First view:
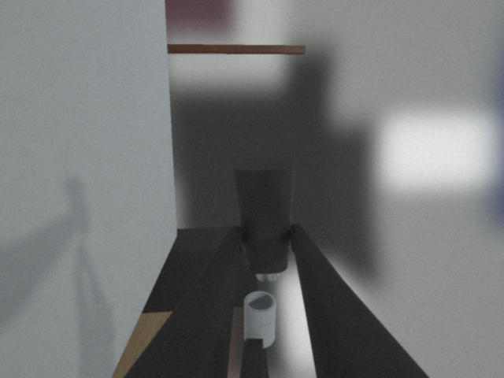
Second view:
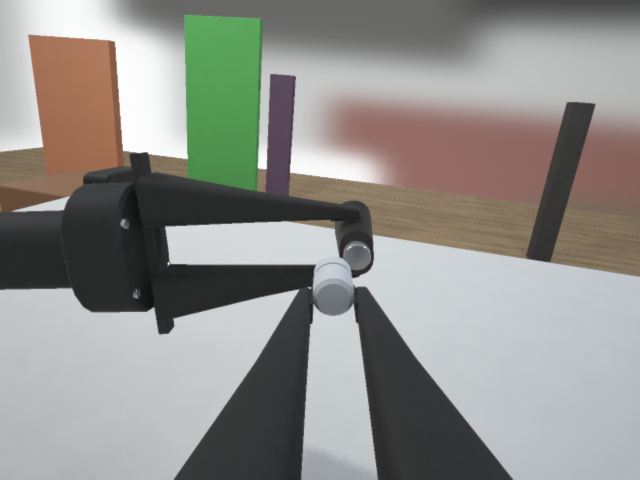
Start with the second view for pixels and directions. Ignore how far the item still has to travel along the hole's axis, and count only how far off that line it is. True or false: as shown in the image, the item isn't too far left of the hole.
True

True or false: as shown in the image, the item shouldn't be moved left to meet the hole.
False

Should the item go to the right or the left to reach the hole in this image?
The left

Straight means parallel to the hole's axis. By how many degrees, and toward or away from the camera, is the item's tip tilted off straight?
3 degrees, toward the camera.

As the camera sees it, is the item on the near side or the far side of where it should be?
the near side

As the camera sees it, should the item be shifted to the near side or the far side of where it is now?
the far side

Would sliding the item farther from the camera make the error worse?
No
